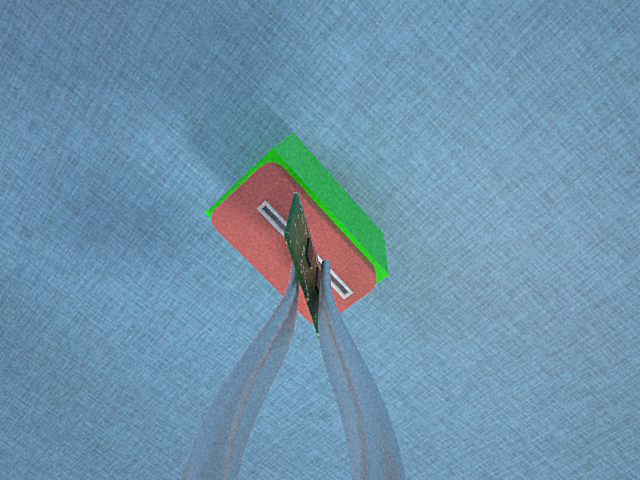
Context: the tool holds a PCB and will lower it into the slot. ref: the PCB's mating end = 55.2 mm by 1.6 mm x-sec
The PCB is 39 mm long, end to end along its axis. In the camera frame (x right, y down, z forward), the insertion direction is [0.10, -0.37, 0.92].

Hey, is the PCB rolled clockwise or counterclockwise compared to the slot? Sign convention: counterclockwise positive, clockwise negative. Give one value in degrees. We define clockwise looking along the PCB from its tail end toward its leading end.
-28

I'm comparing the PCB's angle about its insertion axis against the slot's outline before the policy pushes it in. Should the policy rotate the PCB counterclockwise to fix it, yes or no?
Yes.

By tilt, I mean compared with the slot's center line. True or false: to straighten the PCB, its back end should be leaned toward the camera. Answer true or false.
true

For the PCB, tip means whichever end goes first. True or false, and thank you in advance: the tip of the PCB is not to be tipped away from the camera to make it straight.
False

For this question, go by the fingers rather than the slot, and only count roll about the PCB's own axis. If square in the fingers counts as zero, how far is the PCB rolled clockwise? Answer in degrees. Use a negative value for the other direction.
-19

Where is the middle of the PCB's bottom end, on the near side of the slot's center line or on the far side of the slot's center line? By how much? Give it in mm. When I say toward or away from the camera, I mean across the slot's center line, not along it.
6 mm to the near side

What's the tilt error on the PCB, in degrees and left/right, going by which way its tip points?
6° left

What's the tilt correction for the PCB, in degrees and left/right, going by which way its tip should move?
6° right

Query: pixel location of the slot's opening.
[306, 251]

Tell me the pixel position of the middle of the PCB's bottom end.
[313, 249]

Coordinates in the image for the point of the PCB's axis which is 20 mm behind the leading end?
[311, 274]

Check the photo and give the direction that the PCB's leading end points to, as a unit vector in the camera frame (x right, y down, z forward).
[0.03, -0.47, 0.88]

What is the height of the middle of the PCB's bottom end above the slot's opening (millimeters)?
9

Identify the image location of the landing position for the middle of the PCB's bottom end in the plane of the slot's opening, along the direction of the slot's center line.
[315, 241]
